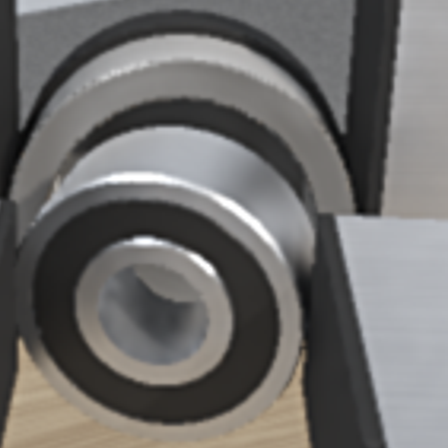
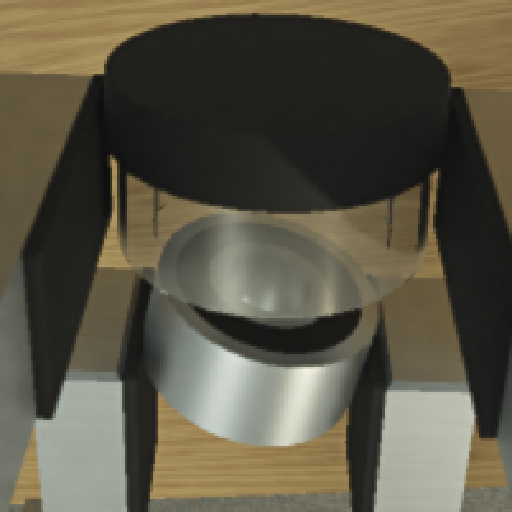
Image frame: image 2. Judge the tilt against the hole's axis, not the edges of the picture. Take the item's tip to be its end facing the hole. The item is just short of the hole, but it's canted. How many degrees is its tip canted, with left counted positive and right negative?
-12°
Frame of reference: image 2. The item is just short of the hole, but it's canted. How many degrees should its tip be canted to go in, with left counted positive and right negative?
+12°
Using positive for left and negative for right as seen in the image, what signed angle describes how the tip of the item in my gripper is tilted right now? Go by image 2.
-12°
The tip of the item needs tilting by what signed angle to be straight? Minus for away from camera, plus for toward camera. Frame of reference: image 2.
-6°
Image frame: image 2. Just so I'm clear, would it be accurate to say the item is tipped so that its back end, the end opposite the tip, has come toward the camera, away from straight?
No
